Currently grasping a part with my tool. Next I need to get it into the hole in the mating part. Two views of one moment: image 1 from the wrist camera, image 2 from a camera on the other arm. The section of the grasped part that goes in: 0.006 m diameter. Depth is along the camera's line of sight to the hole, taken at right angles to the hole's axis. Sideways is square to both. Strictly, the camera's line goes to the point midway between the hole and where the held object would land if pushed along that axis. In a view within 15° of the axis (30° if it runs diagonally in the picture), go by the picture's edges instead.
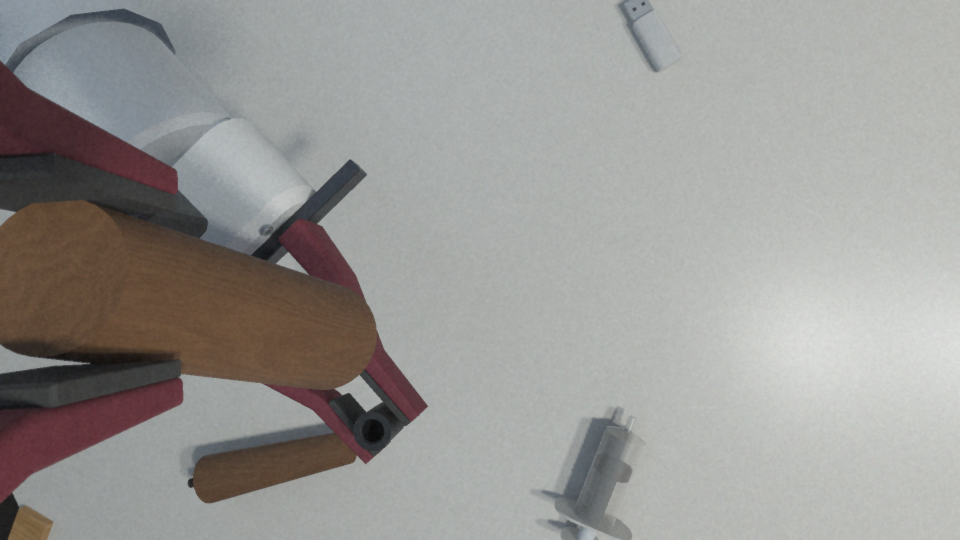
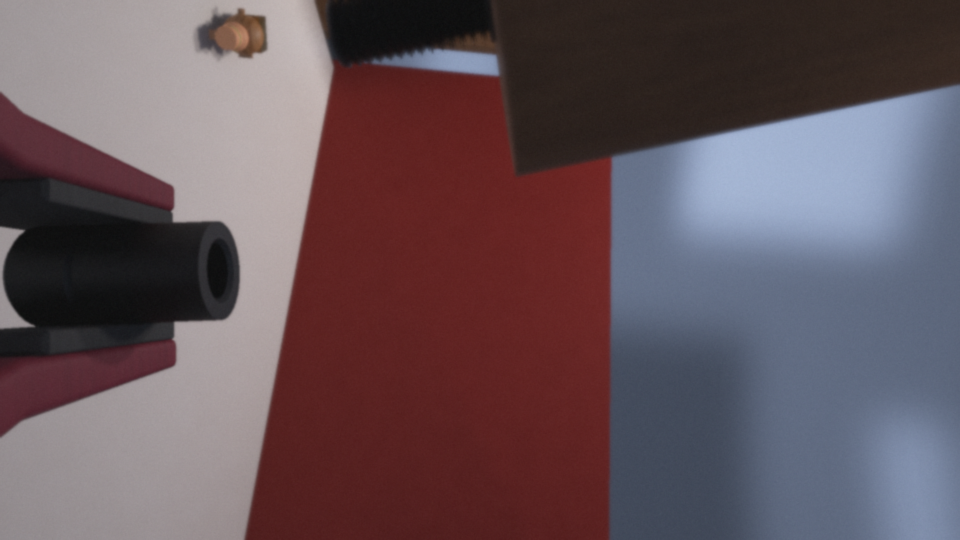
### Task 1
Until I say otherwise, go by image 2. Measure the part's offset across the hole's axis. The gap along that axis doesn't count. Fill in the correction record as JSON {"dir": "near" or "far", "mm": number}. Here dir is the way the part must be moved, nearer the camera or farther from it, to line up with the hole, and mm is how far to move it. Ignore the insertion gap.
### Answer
{"dir": "far", "mm": 21.4}
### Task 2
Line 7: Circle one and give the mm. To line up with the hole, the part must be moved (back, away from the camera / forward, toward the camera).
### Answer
Back, away from the camera, 21.4 mm
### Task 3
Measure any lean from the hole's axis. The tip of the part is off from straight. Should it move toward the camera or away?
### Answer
toward
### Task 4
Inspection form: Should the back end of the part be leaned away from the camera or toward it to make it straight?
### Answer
The back end should be leaned 4° away from the camera.
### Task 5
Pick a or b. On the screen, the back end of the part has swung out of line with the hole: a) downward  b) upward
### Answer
b
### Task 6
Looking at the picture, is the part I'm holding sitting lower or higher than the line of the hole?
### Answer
higher
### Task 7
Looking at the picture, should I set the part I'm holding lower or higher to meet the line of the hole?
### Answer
lower
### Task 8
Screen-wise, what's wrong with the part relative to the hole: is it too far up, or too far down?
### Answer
It's too far up on the screen.
